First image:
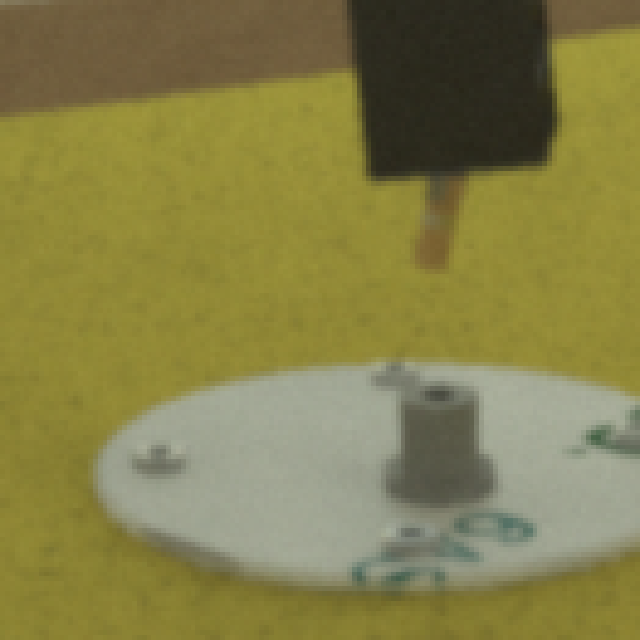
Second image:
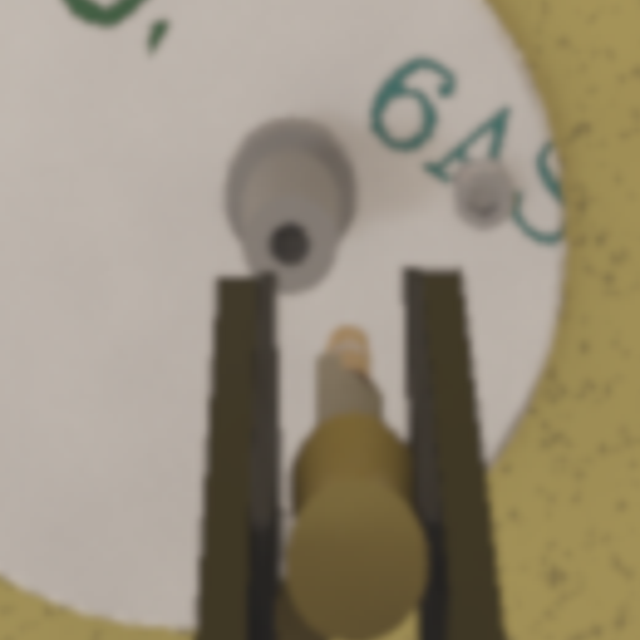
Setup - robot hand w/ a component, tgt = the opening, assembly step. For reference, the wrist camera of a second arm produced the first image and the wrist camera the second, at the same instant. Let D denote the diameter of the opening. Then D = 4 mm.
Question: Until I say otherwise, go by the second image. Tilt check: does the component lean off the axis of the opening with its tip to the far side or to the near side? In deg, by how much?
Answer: 13 degrees to the far side

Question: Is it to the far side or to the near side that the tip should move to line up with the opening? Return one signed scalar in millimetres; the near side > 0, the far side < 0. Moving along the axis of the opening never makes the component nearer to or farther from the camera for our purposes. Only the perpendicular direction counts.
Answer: 0

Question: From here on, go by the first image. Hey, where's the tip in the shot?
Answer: (429, 266)

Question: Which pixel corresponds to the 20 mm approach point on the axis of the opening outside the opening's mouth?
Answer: (435, 224)

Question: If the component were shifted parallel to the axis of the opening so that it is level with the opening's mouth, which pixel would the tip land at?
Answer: (431, 408)

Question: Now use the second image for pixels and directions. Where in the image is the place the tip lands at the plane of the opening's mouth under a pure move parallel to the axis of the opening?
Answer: (343, 245)

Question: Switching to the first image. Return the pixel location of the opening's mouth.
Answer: (438, 394)

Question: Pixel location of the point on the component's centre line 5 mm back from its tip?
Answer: (439, 223)

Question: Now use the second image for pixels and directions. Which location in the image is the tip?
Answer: (348, 348)

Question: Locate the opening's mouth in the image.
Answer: (290, 245)

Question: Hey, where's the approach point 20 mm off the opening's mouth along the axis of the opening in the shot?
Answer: (289, 371)
